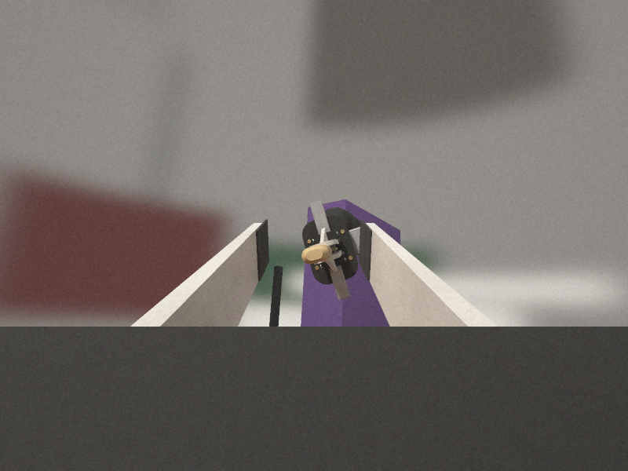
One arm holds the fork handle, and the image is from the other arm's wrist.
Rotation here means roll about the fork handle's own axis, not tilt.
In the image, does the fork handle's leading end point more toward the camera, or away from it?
Toward

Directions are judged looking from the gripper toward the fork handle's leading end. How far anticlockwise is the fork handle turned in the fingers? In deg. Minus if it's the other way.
2

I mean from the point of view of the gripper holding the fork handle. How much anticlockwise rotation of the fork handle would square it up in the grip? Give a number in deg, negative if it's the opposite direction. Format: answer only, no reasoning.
-2
